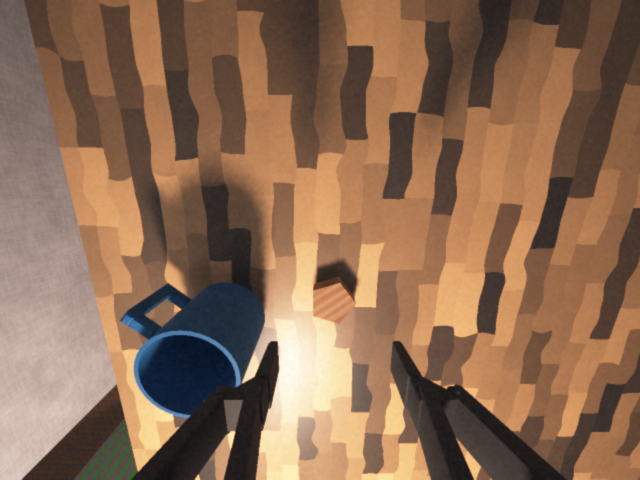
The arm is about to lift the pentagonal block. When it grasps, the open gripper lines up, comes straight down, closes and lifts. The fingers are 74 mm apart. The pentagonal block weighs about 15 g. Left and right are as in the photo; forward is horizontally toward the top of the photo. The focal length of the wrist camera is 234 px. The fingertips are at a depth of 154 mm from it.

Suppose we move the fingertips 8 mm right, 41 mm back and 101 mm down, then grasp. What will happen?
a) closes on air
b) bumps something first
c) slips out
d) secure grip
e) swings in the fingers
c

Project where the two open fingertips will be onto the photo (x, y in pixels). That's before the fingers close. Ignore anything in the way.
(302, 320) and (368, 320)

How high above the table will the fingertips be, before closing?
5 mm
